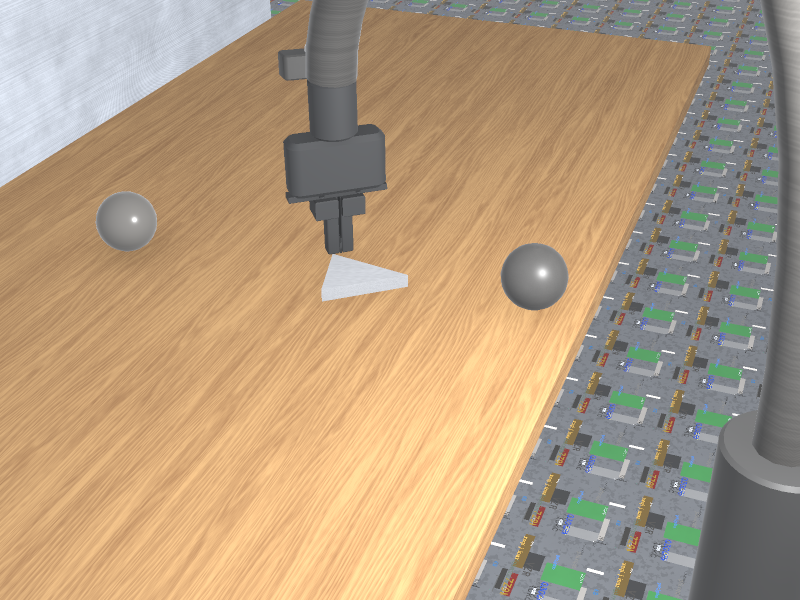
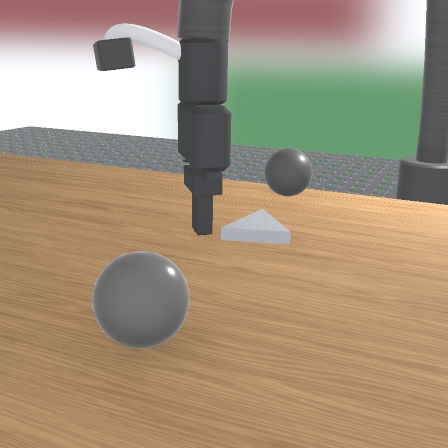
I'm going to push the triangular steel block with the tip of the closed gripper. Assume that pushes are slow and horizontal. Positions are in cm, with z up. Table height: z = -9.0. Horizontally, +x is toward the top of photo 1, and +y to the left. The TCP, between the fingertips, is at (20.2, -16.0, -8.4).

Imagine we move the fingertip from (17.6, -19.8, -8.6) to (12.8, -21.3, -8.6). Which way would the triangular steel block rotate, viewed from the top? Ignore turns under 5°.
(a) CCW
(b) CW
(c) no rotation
b
